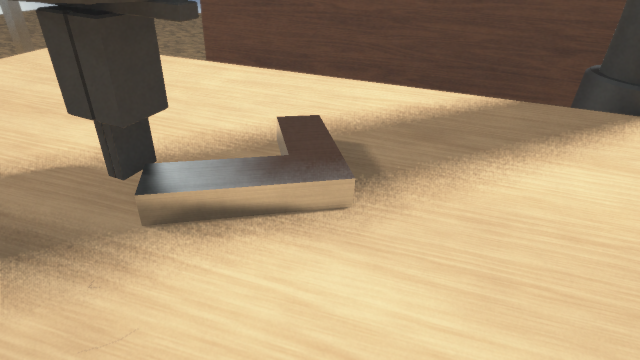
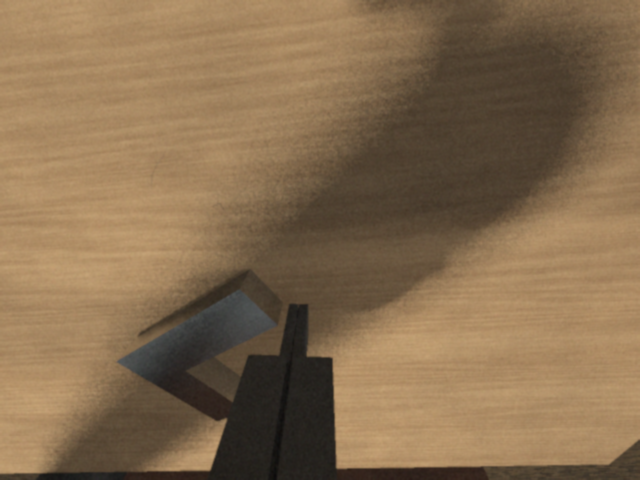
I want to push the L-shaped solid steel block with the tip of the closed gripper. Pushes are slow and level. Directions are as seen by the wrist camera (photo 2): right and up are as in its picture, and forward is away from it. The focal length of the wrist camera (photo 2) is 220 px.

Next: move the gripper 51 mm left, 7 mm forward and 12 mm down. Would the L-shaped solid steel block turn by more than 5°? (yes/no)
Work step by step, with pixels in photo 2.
The push goes from (299, 319) to (210, 335).
In photo 2, it goes mostly left.
The center of mass is at (202, 353).
The push's line passes above the center of mass.
Pushing left, above the center of mass, turns it counterclockwise.
Answer: yes

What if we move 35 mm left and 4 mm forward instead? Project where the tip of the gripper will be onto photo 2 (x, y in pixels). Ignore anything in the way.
(235, 316)

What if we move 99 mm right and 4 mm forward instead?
(480, 316)

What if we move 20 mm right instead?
(337, 319)
